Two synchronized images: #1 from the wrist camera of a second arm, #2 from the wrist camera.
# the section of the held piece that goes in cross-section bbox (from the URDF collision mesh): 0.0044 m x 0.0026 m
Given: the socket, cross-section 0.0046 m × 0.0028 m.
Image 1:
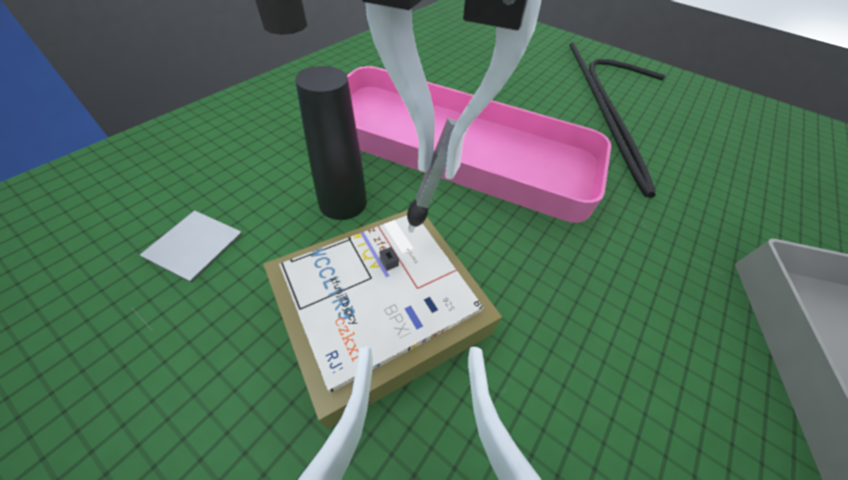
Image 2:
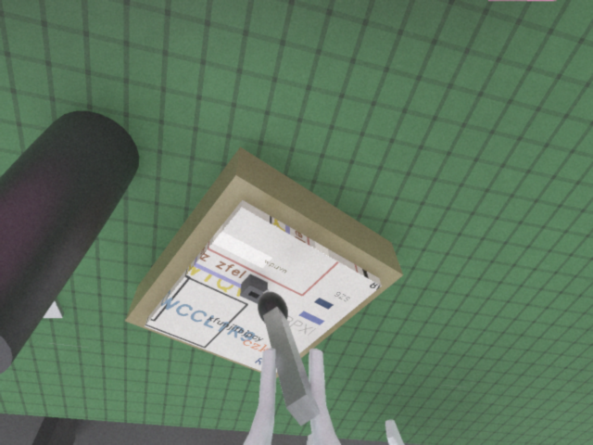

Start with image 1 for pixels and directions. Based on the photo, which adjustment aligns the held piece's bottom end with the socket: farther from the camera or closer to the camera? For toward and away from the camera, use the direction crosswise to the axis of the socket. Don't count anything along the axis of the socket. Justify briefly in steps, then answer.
Image 1: tip at (410, 230), socket at (389, 255)
Image 2: tip at (268, 293), socket at (253, 294)
Let g be the gap along the axis, d the offset away from image 1's camera, and s the offset to the right in image 1
s ≈ 11.7 mm
In image 1 it looks 13.5 mm out along the axis: 0.58 g + 0.82 d - 0.04 s = 13.5
In image 2 it looks -0.6 mm out along the axis: 0.73 g - 0.59 d - 0.34 s = -0.6
Solving: g = 11.7 mm, d = 8.8 mm
Final answer: closer

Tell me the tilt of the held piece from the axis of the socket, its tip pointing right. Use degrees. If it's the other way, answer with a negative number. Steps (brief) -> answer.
Tip at (410, 230)
50 mm back along its center line: (443, 150)
If it were straight, that would be at (414, 159)
The difference has a component of 30.5 px right
At about 2.15 px/mm, that's 30.5 / 2.15 = 14.2 mm
Its tail end leans asin(14.2 / 50) = 16° that way, so its tip points left
Final answer: -16

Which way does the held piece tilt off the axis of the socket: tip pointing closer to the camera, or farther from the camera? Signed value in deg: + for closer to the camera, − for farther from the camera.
14

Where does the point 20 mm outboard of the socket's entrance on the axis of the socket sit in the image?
(388, 233)

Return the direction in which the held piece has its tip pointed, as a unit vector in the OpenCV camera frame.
[-0.34, 0.75, 0.57]

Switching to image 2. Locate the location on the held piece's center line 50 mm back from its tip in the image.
(292, 373)

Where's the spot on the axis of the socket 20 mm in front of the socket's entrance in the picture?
(252, 331)

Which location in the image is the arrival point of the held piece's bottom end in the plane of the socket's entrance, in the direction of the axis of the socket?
(268, 273)

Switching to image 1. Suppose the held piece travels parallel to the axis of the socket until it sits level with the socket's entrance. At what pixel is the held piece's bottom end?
(409, 243)

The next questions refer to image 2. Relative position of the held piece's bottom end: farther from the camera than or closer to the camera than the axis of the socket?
closer

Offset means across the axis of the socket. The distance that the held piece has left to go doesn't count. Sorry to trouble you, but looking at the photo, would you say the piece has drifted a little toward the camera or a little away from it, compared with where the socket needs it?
toward
